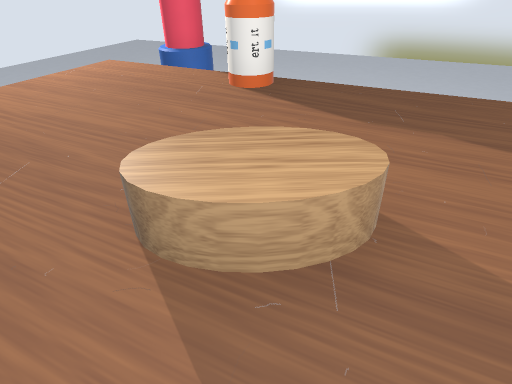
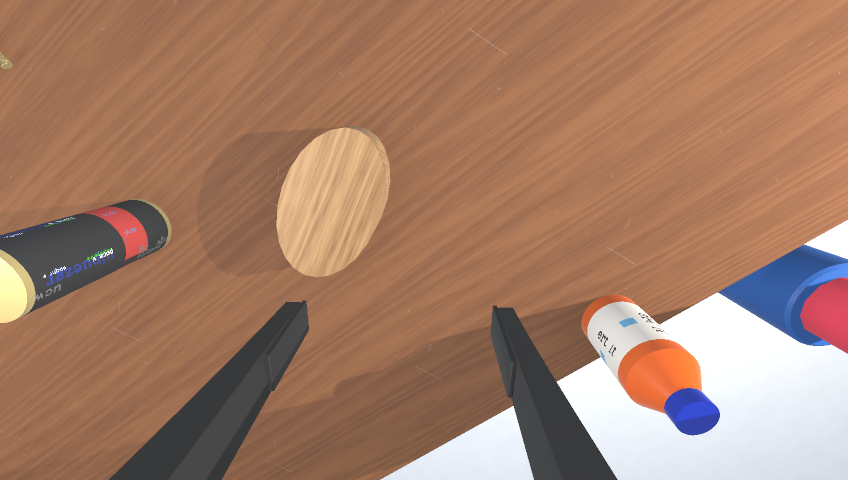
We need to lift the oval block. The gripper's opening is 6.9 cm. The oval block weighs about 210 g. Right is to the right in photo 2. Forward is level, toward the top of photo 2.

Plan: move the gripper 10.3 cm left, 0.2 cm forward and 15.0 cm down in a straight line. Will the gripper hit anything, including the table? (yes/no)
no
